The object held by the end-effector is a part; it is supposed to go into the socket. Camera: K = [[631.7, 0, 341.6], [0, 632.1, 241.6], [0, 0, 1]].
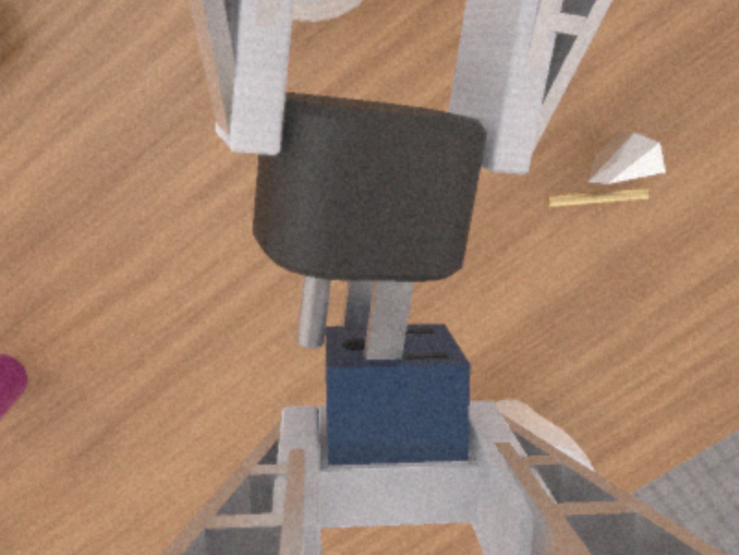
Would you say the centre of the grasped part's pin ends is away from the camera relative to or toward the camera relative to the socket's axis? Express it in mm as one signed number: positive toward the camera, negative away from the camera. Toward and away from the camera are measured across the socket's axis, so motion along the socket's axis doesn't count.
4.5
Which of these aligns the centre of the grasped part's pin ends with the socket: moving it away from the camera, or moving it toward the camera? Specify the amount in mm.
Away, 4.5 mm
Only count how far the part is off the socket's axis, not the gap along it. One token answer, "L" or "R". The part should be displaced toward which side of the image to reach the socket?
R
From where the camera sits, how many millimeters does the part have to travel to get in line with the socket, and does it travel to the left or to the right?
8.7 mm, to the right
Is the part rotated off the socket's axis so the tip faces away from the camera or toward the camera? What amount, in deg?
Away, 4°
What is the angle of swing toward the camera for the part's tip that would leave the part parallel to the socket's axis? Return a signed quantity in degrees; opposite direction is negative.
4
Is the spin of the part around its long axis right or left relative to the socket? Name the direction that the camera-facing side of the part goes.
Right
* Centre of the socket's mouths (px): [391, 343]
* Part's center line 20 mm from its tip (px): [356, 233]
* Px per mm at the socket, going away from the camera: 1.9
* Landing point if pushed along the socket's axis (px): [342, 352]
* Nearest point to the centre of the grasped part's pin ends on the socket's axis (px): [391, 334]
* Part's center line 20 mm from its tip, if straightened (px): [340, 230]
